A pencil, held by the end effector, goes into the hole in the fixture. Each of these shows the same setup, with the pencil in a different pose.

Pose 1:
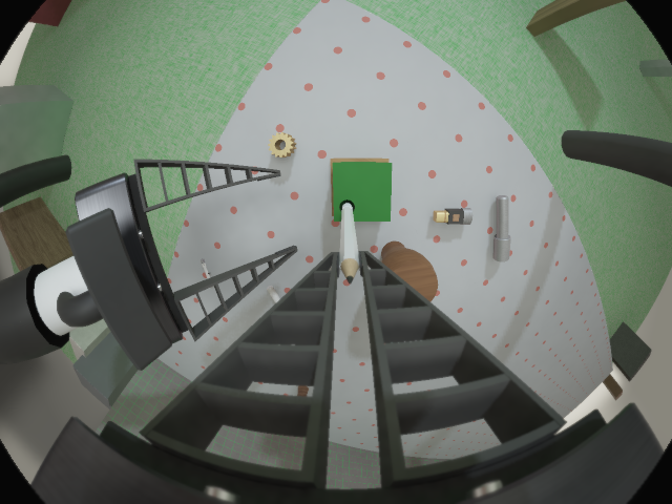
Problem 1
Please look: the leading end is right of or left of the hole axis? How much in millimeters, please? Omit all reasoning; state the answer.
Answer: 0.0 mm

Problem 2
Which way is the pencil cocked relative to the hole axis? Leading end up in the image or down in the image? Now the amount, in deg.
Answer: 0.0°

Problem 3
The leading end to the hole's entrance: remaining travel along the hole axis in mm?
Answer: Unclear from nearly end-on: probably 0 to 10 mm. A look from the side would help.

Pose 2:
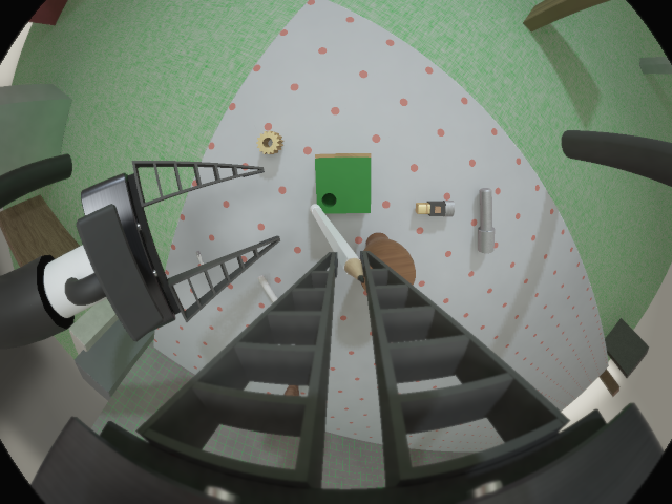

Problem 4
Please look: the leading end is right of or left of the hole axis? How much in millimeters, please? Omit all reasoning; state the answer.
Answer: 12.2 mm left

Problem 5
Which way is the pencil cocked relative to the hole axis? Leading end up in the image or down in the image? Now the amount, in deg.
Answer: 1.6° down

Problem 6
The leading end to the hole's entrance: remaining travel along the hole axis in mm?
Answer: Unclear from nearly end-on: probably 4 to 30 mm. A look from the side would help.

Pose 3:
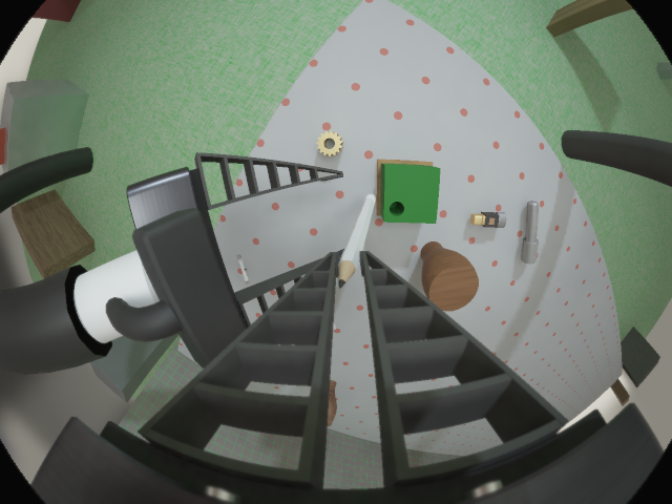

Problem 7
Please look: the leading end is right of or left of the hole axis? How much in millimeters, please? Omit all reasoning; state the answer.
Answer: 27.1 mm left

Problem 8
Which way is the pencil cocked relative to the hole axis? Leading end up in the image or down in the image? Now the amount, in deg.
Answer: 3.3° up

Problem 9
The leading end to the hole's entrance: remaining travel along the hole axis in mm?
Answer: Unclear at this size: probably 0 to 18 mm. A closer look would settle it.

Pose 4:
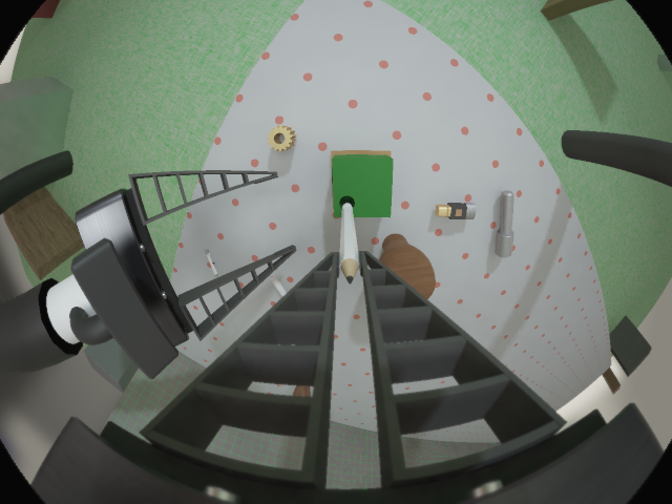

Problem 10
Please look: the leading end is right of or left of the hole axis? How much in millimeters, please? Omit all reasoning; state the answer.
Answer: 0.4 mm right

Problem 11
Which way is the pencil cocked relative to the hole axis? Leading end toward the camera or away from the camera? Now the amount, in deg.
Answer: 6.0° away

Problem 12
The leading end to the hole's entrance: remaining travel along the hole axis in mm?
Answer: Unclear at this size: probably 0 to 10 mm. A closer look would settle it.

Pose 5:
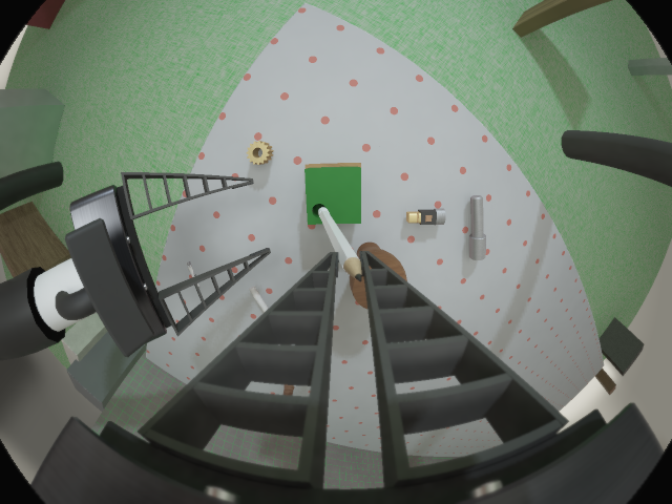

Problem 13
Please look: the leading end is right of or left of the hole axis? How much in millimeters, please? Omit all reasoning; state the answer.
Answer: 4.4 mm right

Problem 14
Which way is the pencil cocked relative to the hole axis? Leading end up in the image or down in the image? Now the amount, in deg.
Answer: 1.5° down

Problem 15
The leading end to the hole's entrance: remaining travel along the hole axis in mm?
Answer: Unclear from nearly end-on: probably 0 to 24 mm. A look from the side would help.

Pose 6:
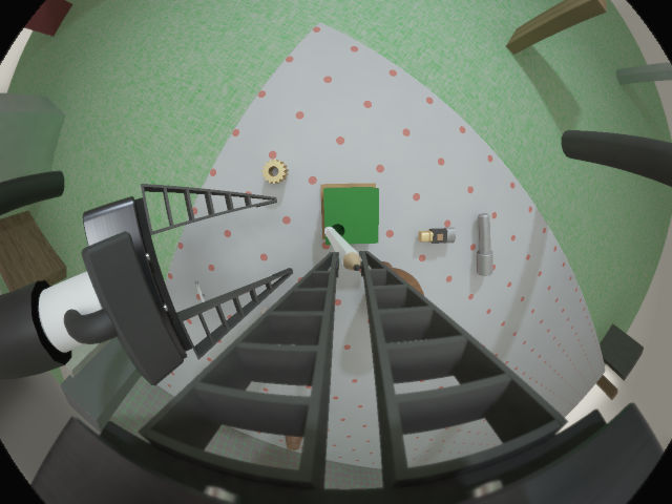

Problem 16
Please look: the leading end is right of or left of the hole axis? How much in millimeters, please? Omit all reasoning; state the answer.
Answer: 8.8 mm left

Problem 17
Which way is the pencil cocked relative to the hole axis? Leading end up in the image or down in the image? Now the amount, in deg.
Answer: 6.3° down

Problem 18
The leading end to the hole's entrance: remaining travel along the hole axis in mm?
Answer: Unclear from nearly end-on: probably 0 to 21 mm. A look from the side would help.

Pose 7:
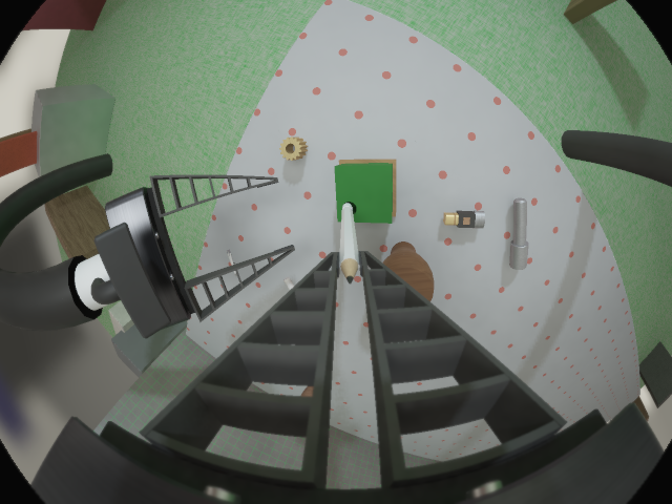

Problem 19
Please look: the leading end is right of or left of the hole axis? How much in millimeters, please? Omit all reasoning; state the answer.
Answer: 0.3 mm left

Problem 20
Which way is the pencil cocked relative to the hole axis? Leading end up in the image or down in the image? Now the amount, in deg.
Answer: 2.7° down

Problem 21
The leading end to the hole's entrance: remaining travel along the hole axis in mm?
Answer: Unclear at this size: probably 0 to 19 mm. A closer look would settle it.

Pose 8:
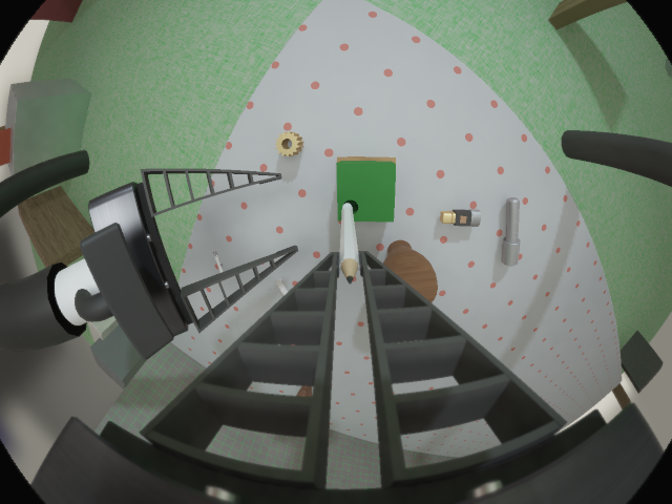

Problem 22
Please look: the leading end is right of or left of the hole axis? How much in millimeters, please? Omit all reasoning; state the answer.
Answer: 3.1 mm left

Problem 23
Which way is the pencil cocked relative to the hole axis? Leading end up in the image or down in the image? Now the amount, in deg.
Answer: 2.9° down

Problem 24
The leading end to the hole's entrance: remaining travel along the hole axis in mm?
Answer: Unclear from nearly end-on: probably 0 to 13 mm. A look from the side would help.
